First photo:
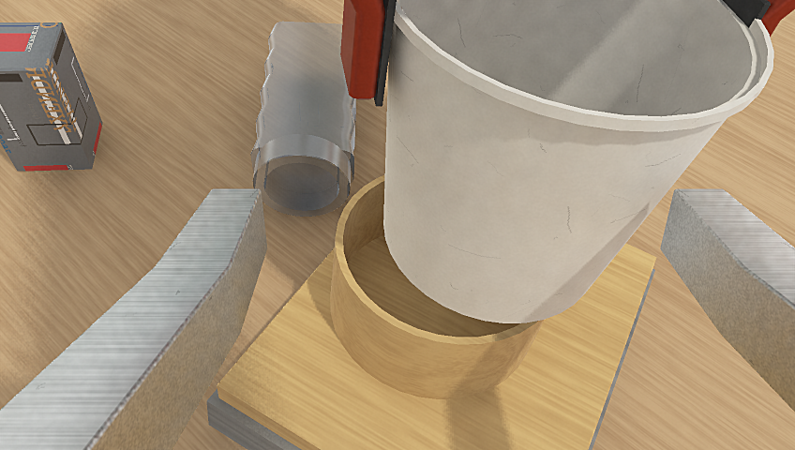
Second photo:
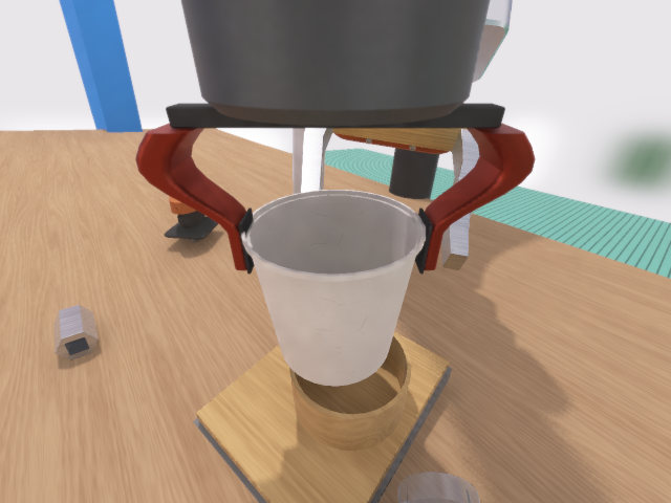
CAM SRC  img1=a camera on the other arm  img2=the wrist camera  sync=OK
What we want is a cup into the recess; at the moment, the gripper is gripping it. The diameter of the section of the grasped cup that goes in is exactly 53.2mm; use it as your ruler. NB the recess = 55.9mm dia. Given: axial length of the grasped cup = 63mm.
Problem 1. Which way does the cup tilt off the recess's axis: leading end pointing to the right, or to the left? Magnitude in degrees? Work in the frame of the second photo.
0 degrees
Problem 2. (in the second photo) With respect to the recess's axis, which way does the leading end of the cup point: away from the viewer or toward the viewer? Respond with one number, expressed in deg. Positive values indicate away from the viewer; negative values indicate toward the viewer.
0
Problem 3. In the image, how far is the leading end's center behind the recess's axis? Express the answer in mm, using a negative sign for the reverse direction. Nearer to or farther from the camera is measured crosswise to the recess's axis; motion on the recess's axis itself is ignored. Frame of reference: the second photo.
5
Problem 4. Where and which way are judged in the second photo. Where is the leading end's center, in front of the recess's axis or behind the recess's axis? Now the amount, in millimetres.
behind, 5 mm
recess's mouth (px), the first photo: (449, 245)
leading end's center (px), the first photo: (490, 232)
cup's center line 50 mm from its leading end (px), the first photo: (553, 59)
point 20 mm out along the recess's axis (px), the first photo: (465, 191)
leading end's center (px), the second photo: (335, 336)
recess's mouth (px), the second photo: (349, 358)
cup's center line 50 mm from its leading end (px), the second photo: (334, 250)
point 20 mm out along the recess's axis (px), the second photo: (350, 330)
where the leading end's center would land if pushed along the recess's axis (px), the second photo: (335, 350)
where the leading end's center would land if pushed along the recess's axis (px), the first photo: (481, 257)
